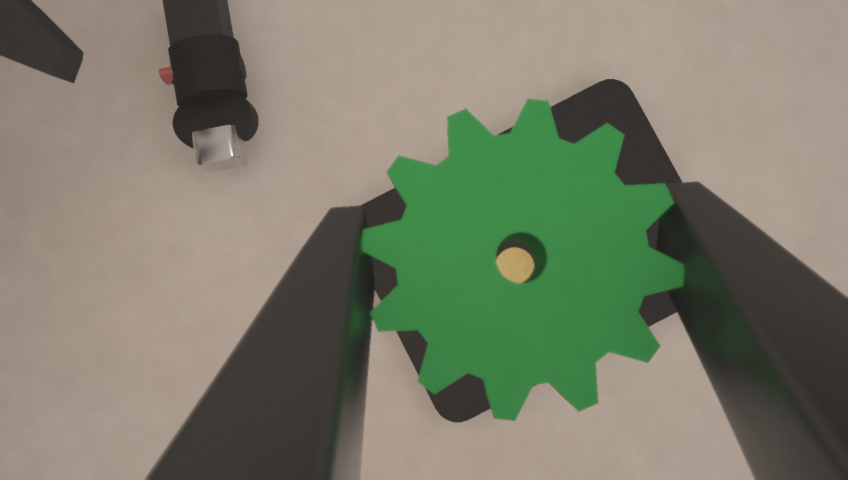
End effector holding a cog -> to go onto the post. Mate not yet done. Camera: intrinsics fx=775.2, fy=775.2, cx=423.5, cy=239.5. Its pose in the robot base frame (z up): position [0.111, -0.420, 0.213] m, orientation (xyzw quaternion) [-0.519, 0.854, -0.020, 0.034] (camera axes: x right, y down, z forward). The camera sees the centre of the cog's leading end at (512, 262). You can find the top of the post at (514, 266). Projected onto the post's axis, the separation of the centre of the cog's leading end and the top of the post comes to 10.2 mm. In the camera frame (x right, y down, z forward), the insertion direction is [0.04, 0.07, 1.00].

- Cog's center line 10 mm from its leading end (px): (516, 260)
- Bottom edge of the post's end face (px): (514, 286)
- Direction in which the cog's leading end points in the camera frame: [0.04, 0.07, 1.00]
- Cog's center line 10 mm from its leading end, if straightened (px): (516, 260)
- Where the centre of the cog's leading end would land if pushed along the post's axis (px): (508, 264)
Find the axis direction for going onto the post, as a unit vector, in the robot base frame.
[0.00, 0.00, -1.00]
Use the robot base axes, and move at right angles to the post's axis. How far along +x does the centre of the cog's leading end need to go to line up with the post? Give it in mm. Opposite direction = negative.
-1
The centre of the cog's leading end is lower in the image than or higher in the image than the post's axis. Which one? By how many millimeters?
0 mm
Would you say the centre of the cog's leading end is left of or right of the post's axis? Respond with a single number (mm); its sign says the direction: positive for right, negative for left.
-1
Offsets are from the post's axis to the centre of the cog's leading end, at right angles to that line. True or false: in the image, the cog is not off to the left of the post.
False
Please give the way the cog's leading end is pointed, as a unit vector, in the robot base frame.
[0.00, 0.00, -1.00]
